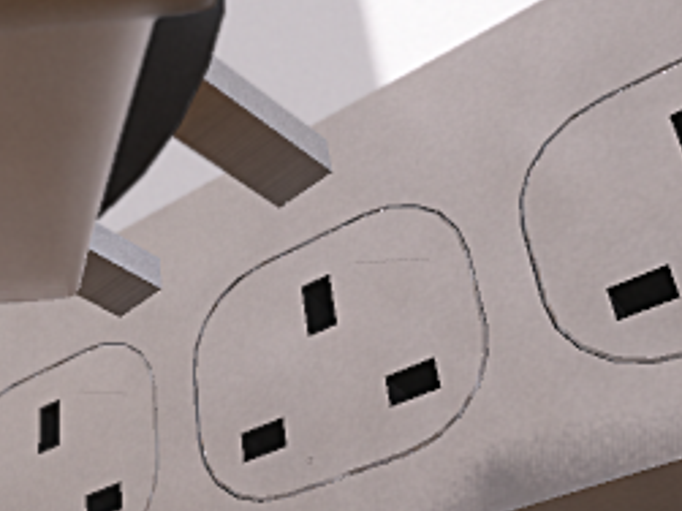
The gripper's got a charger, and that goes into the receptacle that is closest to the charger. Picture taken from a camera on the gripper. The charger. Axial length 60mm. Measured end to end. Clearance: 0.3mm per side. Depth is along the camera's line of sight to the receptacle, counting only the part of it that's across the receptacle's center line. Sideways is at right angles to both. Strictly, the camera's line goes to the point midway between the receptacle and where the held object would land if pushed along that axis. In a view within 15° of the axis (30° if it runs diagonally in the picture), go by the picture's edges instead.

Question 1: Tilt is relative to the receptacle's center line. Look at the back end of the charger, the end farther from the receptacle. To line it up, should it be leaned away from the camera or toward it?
Toward it
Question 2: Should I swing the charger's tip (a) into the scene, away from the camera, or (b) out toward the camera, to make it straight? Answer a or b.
a
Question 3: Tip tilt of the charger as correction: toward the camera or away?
As correction, the tip should be tilted 5° away from the camera.
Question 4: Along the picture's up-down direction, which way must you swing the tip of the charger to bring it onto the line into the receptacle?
Downward
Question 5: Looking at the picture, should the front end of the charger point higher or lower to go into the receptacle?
lower
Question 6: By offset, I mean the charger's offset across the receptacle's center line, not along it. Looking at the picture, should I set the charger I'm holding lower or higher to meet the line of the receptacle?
lower
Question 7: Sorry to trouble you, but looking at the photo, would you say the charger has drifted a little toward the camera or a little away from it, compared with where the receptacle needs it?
toward
